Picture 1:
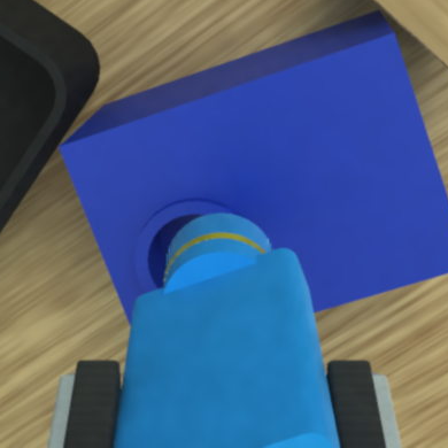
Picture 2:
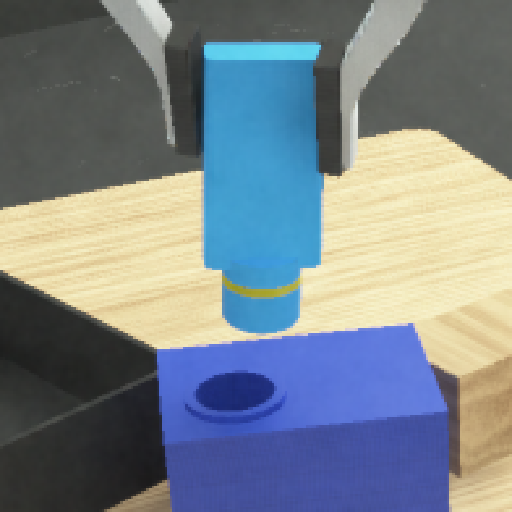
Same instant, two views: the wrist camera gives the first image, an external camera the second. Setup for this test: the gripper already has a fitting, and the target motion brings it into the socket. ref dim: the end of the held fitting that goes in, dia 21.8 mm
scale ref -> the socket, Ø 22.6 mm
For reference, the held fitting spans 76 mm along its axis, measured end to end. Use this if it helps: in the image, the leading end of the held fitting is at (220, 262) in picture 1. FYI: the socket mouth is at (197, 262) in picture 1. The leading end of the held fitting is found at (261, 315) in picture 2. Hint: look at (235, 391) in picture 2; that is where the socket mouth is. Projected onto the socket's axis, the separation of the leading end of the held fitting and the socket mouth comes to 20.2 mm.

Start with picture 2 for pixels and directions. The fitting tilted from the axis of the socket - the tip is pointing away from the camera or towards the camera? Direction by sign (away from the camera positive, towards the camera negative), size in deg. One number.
4
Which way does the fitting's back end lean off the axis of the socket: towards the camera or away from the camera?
towards
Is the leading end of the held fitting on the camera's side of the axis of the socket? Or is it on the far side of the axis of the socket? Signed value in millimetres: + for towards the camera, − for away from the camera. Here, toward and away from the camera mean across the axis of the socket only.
-5.4
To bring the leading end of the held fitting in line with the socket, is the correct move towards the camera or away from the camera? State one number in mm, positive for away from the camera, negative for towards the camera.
-5.4
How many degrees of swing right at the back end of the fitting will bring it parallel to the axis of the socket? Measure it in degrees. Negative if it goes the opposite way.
-5
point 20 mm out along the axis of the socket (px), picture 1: (185, 297)
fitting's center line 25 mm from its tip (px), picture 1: (221, 318)
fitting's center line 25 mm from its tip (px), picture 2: (262, 234)
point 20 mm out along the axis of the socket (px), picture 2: (228, 327)
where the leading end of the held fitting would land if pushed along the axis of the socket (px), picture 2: (266, 379)
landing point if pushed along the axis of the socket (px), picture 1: (229, 229)
